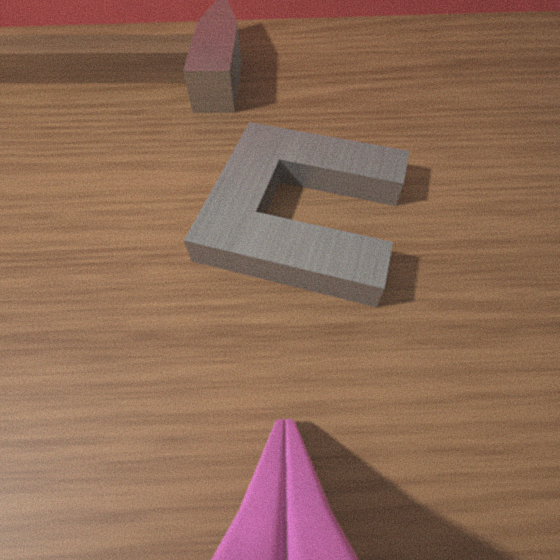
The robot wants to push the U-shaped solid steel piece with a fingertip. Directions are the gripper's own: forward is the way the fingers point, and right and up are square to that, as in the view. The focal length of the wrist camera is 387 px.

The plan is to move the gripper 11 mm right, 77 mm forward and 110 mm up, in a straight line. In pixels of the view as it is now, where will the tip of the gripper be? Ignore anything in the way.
(312, 65)

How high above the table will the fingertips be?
47 mm

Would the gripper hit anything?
No

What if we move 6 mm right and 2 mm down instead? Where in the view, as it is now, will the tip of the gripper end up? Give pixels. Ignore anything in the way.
(303, 428)

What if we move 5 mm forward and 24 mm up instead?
(285, 349)

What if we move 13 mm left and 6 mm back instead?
(241, 437)
